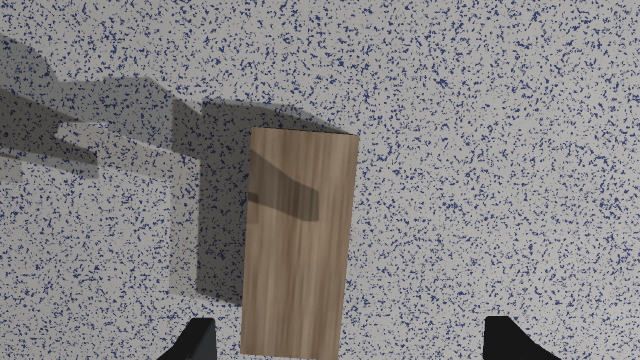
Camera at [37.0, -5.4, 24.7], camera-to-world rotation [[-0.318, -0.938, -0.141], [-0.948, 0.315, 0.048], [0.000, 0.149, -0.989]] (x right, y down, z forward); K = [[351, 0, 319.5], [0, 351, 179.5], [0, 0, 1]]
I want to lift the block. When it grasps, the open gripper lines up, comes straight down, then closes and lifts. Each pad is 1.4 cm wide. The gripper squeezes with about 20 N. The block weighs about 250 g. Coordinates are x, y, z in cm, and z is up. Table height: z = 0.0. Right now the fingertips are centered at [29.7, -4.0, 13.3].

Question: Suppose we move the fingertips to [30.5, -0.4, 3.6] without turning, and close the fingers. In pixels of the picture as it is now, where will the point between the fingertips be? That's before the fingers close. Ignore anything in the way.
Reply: [277, 252]

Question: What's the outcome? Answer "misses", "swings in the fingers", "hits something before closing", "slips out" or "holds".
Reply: holds

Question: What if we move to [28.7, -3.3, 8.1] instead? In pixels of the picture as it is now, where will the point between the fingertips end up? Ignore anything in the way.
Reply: [332, 298]

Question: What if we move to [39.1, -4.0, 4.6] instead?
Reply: [285, 98]
